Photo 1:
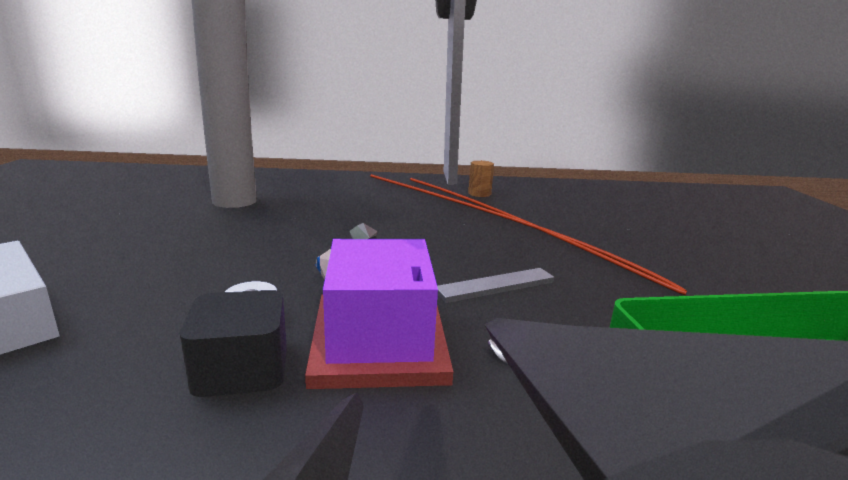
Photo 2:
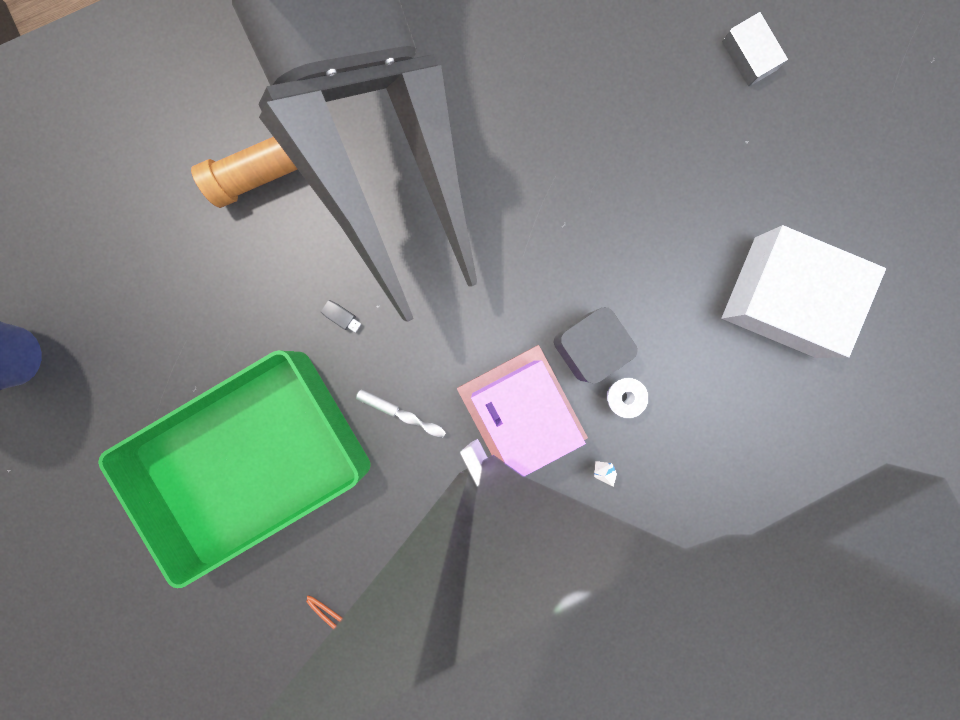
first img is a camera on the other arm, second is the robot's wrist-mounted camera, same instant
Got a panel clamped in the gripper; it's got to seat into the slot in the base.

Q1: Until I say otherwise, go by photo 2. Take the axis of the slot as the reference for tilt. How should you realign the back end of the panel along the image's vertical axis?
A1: Tilt it down
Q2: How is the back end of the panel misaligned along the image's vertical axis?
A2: Tilted up
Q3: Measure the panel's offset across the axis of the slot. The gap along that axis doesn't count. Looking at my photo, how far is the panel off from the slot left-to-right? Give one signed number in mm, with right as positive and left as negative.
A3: -8.7 mm
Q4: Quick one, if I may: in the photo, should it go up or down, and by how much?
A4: Up, 15.8 mm
